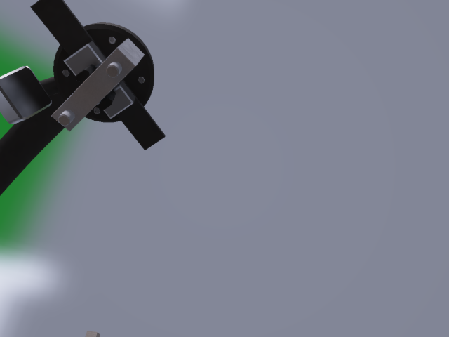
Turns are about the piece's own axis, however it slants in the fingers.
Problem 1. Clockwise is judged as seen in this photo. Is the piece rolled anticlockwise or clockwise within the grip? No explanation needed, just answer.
anticlockwise
